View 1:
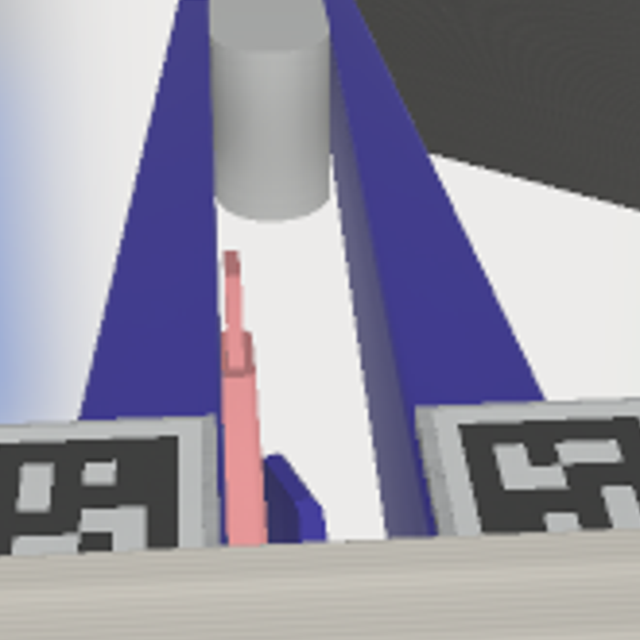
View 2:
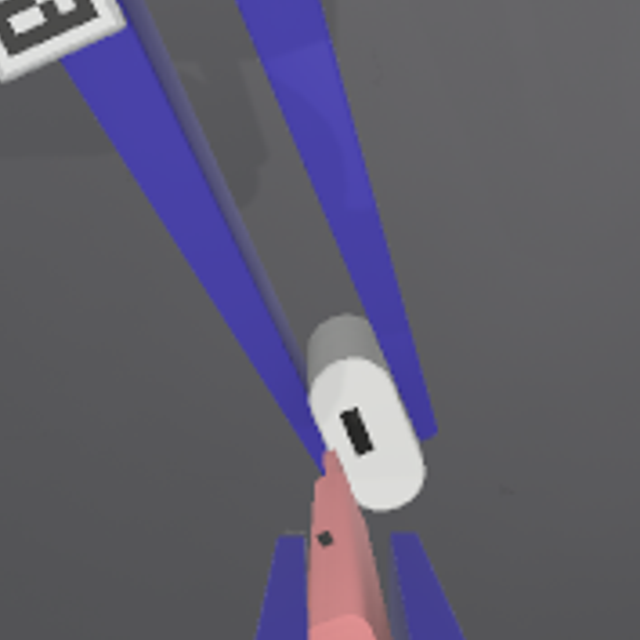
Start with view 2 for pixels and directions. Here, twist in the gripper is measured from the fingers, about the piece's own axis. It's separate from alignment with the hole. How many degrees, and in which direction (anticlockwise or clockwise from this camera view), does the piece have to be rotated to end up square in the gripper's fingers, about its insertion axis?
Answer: 20°, clockwise

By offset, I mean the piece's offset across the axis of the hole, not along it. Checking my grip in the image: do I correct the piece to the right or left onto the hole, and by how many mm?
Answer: Right, 3.4 mm

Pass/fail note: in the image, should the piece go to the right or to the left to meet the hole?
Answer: To the right

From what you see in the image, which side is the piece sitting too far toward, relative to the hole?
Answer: The left
